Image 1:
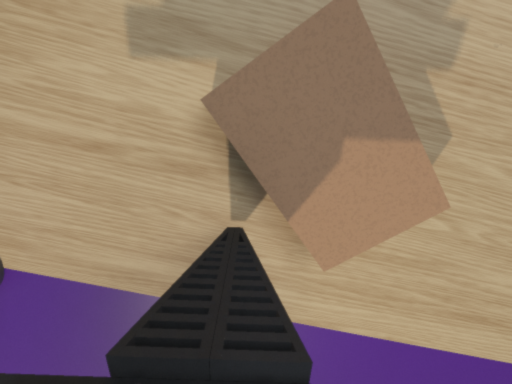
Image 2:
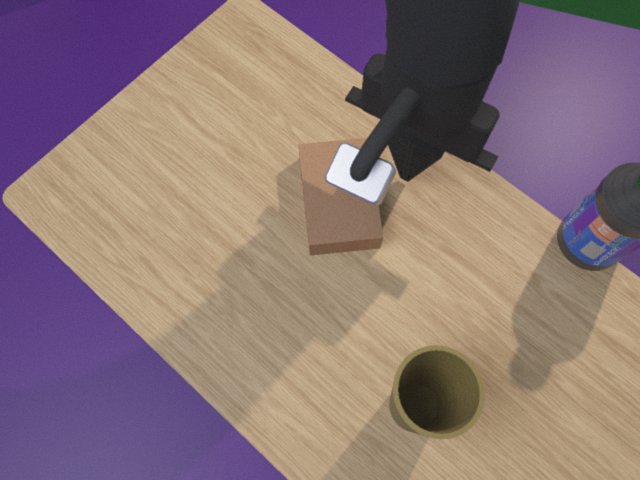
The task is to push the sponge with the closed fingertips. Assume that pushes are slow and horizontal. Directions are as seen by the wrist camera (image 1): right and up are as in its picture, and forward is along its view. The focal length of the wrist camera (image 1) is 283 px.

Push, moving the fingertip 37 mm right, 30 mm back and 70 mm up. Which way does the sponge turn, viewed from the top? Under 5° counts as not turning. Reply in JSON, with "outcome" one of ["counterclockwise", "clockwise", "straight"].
{"outcome": "clockwise"}

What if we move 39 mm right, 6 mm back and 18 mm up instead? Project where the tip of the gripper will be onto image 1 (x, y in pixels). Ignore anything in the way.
(305, 200)

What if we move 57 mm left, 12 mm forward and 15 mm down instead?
(143, 251)
